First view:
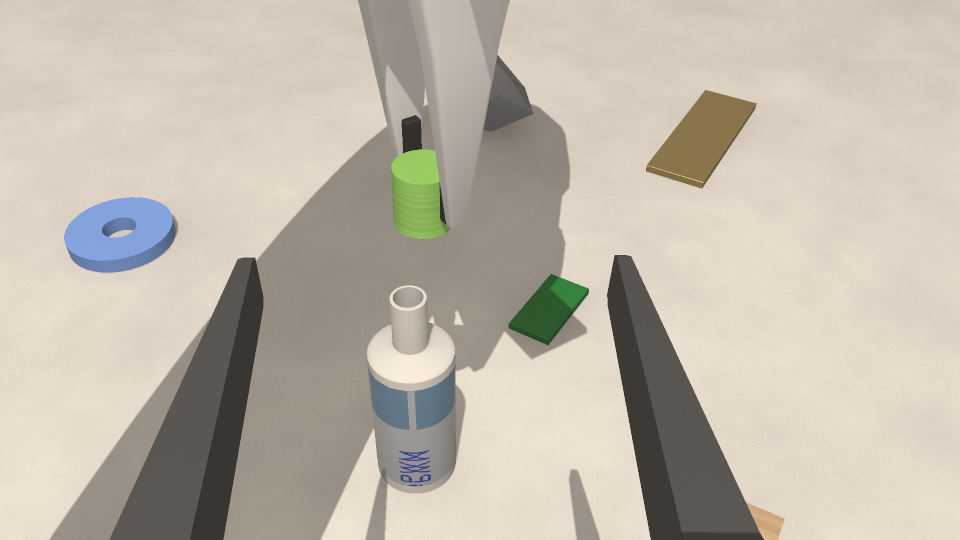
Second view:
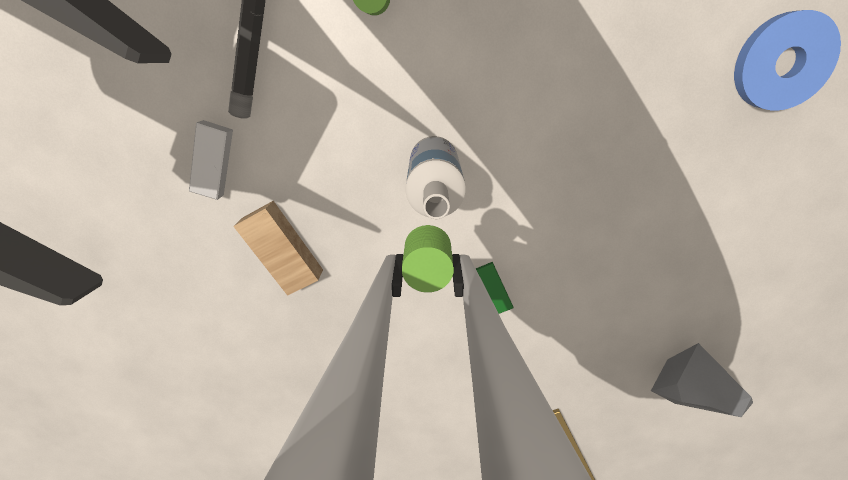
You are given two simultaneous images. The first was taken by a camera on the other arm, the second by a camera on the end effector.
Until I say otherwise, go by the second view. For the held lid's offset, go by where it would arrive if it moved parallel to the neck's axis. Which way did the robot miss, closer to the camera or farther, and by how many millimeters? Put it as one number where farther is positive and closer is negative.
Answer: +4 mm
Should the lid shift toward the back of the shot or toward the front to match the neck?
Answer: Toward the front
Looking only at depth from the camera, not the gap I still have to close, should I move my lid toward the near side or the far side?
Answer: Toward the near side.
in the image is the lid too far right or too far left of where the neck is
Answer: too far left
